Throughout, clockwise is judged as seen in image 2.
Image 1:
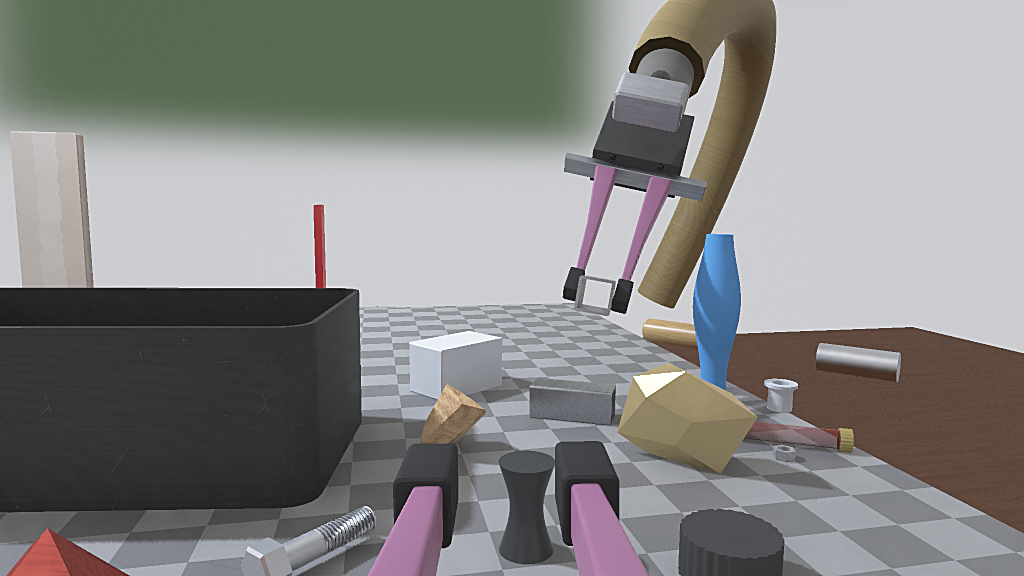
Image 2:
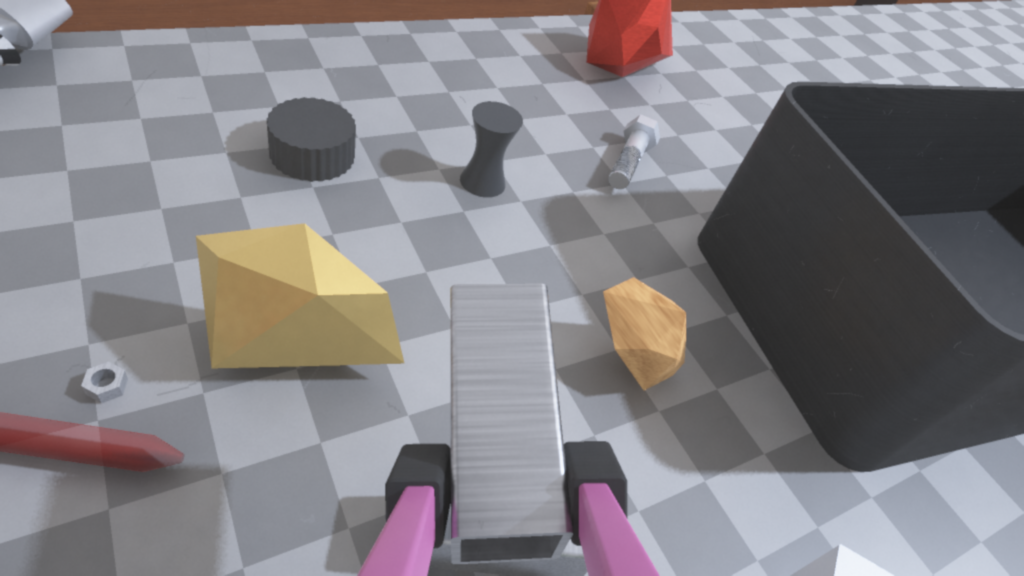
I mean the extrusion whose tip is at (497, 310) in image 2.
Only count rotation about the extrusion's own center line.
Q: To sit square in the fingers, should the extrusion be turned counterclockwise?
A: yes
